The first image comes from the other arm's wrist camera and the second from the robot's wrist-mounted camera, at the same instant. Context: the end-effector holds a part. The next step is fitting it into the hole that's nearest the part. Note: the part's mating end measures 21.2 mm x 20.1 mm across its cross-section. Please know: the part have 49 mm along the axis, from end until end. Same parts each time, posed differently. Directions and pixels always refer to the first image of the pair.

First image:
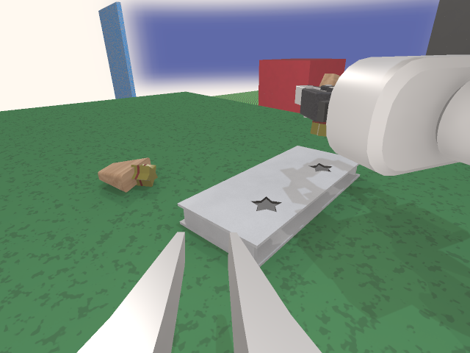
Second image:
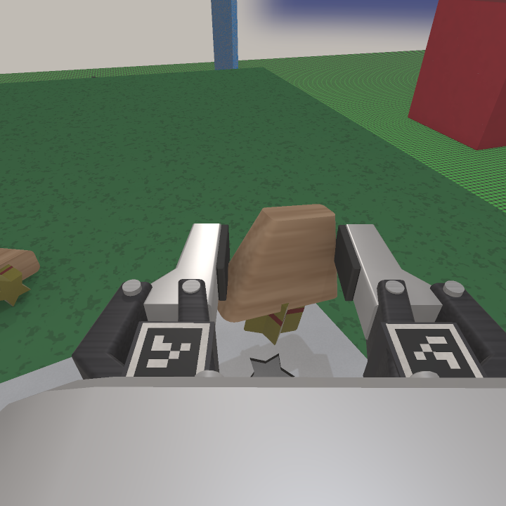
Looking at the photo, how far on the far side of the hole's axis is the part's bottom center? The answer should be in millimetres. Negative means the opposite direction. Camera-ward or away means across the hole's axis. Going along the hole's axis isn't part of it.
1.0
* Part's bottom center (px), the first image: [323, 135]
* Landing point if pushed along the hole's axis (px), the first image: [319, 167]
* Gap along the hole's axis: 29.6 mm

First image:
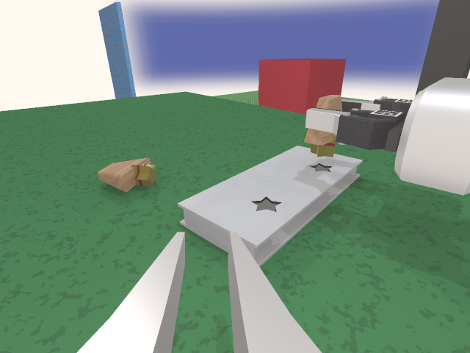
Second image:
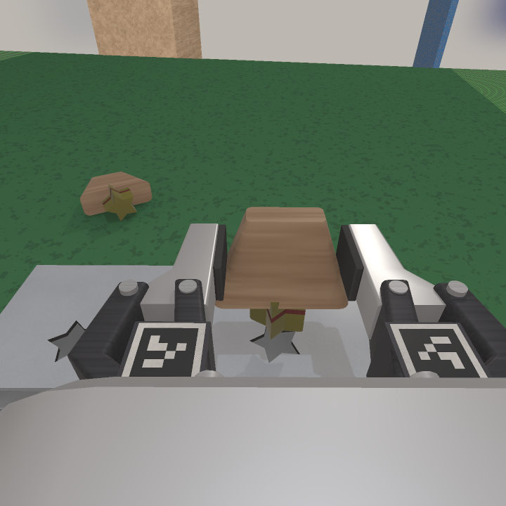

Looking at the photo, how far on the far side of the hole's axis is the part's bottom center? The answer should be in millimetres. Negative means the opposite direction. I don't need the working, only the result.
0.0
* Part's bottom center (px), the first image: [323, 153]
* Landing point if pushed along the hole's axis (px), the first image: [321, 167]
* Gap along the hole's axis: 13.4 mm

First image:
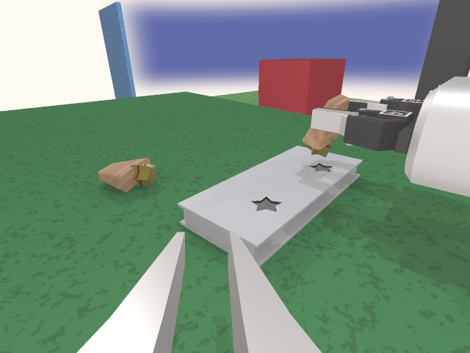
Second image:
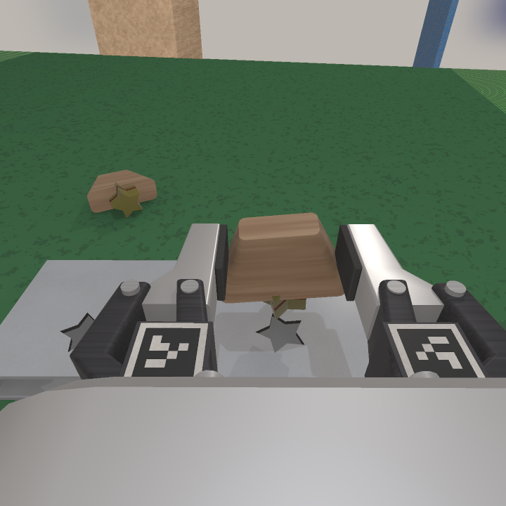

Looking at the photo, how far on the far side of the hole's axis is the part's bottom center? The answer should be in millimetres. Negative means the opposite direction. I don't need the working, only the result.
2.1
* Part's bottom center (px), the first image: [317, 150]
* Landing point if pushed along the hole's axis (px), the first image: [315, 166]
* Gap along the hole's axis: 15.2 mm

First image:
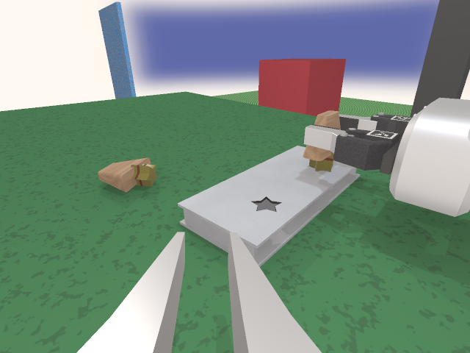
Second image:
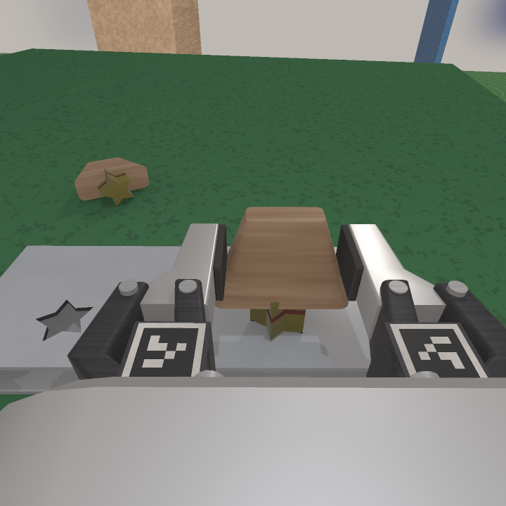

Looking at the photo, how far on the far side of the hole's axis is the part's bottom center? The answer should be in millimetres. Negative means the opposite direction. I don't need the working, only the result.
-0.1
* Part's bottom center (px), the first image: [321, 167]
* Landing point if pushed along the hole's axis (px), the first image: [321, 167]
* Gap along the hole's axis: 0.2 mm

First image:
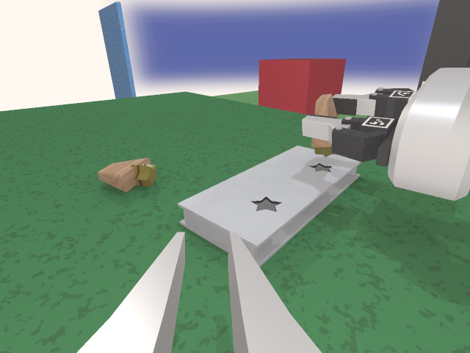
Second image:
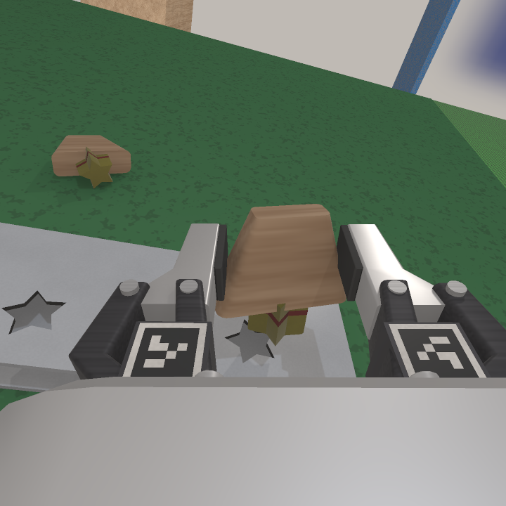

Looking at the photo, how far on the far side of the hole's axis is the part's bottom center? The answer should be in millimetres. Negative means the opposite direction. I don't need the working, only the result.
5.4
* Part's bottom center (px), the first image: [327, 152]
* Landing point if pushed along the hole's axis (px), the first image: [325, 166]
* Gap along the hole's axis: 13.1 mm

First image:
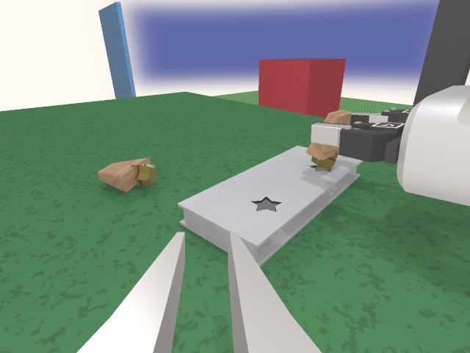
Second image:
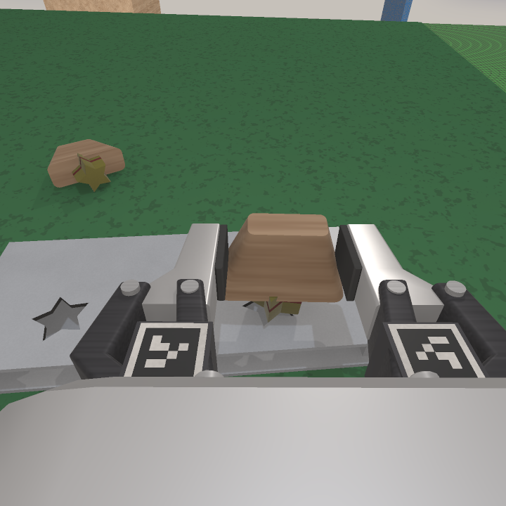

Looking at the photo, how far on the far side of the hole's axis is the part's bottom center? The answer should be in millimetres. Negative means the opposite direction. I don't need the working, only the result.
2.4
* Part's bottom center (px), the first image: [322, 164]
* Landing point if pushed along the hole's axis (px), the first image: [322, 166]
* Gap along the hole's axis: 2.0 mm
